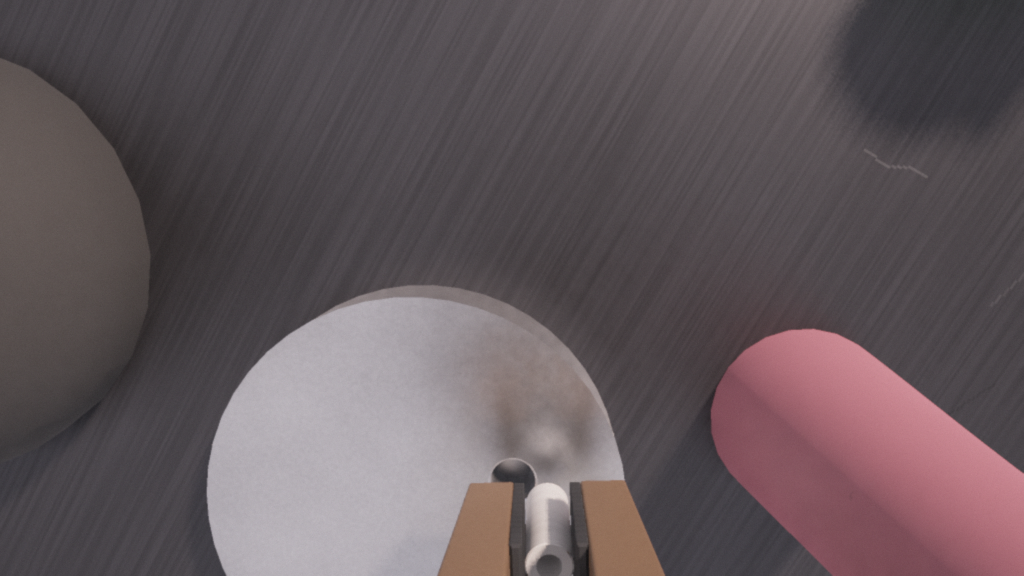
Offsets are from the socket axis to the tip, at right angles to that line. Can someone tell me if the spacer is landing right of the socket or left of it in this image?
It's landing right of it.
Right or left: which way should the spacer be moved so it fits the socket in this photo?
left
